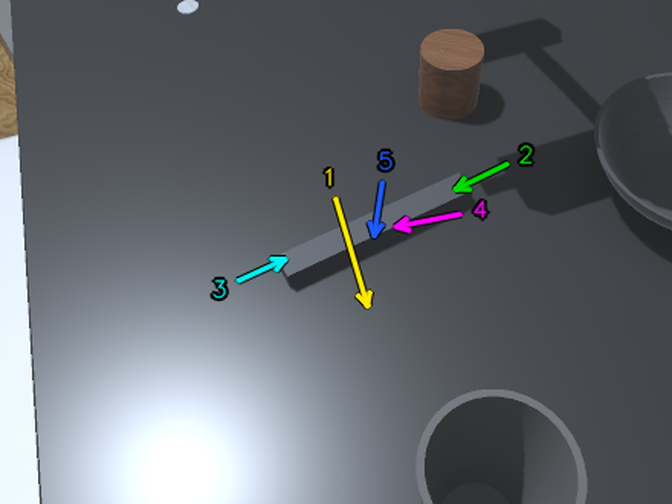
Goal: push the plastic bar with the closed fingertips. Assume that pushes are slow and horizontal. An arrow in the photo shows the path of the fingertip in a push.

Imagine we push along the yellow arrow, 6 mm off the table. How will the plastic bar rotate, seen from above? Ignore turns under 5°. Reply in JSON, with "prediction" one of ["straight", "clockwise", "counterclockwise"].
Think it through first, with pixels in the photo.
The push goes from (335, 198) to (367, 305).
In the photo, it goes mostly down.
The center of mass is at (377, 228).
The push's line passes left of the center of mass.
Pushing down, left of the center of mass, turns it counterclockwise.
Answer: {"prediction": "counterclockwise"}
